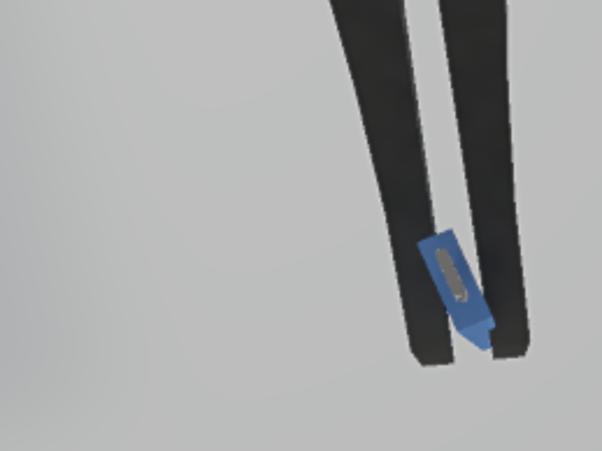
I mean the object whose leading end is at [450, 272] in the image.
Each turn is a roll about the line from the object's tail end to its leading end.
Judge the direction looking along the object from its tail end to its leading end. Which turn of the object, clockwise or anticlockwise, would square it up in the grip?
anticlockwise

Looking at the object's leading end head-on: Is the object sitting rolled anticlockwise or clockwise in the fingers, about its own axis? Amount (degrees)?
anticlockwise, 17°

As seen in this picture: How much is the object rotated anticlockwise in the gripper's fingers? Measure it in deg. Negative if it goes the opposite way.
+17
